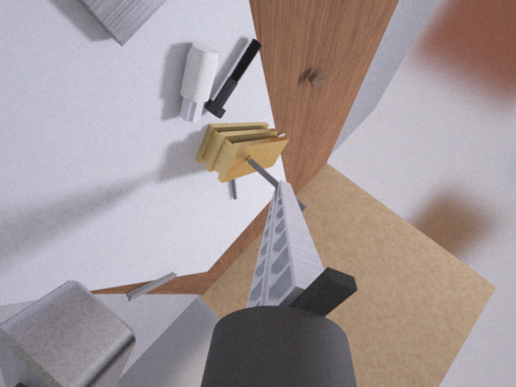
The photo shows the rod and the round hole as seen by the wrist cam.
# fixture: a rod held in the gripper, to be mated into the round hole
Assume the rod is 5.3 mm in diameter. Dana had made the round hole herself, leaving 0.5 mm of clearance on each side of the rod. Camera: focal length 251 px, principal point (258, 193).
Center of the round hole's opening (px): (247, 158)
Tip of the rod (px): (249, 160)
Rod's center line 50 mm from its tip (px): (293, 199)
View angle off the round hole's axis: 66.7°
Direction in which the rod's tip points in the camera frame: [-0.68, -0.65, 0.35]
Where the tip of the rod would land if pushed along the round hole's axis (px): (247, 158)
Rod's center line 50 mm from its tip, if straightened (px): (295, 198)
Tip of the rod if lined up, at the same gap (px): (250, 159)

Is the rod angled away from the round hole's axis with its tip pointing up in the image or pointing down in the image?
Up

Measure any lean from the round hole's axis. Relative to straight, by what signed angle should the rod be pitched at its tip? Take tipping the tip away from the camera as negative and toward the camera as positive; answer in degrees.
+4.3°
